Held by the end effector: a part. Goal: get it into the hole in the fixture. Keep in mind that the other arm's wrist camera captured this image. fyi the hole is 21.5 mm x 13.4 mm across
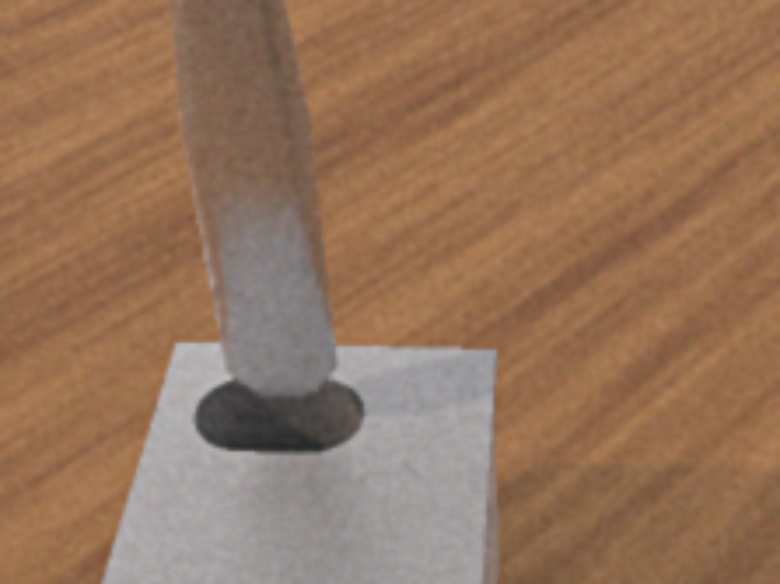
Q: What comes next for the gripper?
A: It's lined up and straight, so push it straight in.
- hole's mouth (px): [279, 413]
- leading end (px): [284, 387]
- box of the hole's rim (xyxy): [194, 376, 364, 453]
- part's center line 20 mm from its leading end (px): [265, 260]
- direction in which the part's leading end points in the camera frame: [0.01, 0.73, 0.68]
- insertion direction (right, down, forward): [0.01, 0.73, 0.68]
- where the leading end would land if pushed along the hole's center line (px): [289, 422]
